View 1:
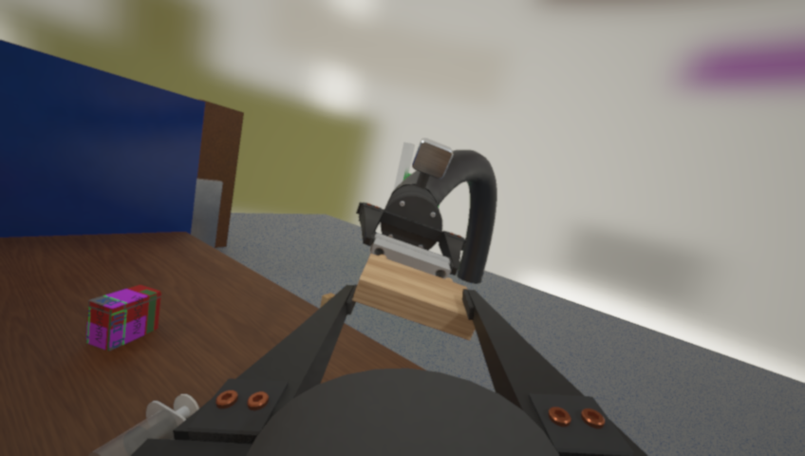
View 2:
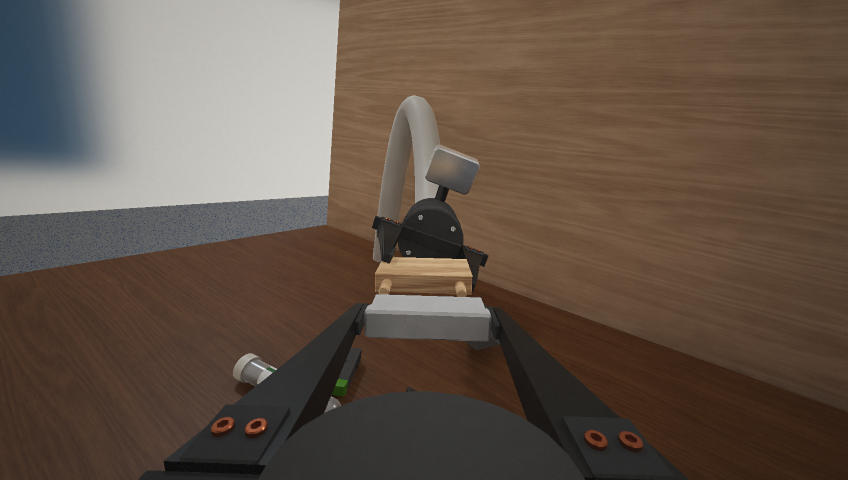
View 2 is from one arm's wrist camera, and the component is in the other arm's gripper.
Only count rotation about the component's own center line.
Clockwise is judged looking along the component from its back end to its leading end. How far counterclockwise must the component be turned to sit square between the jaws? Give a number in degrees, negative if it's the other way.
+18.0
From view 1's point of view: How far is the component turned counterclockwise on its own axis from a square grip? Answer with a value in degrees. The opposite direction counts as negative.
-18.0
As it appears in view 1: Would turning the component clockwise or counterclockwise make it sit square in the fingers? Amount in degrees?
counterclockwise, 18.0°
